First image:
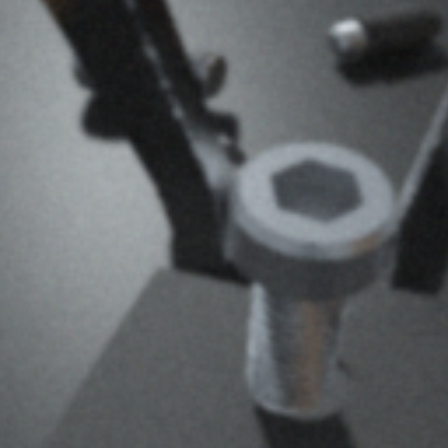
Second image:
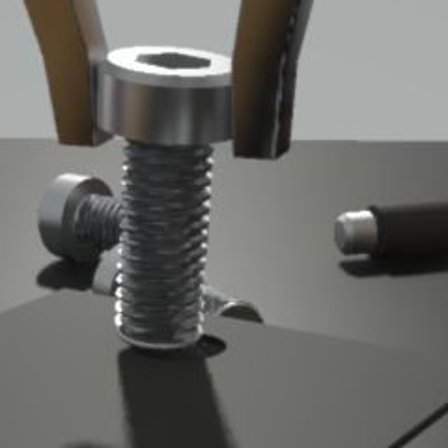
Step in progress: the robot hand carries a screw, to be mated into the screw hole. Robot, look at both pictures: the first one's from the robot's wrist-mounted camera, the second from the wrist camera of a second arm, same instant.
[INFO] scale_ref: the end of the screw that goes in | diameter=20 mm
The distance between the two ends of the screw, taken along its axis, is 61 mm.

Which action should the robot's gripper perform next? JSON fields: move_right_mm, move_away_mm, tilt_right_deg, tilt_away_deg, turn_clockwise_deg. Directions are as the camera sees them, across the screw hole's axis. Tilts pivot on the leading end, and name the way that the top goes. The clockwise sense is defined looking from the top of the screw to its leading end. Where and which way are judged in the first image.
{"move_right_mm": 4.6, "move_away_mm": 1.6, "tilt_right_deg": -5, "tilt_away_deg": 4, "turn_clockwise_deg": 0}

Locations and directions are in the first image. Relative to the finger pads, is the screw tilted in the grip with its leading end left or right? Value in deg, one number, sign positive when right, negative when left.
-6
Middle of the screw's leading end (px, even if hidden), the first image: [288, 381]
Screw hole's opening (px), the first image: [307, 383]
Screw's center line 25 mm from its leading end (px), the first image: [298, 315]
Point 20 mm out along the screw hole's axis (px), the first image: [309, 327]
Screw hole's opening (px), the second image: [179, 346]
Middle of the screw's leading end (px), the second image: [158, 335]
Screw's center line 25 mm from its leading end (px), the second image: [164, 229]
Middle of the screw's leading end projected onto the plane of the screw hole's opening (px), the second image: [158, 346]
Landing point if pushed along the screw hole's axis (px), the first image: [288, 388]

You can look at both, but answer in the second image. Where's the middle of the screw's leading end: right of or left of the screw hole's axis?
Left

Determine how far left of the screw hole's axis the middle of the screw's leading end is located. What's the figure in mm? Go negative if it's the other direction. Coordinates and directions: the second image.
4.8
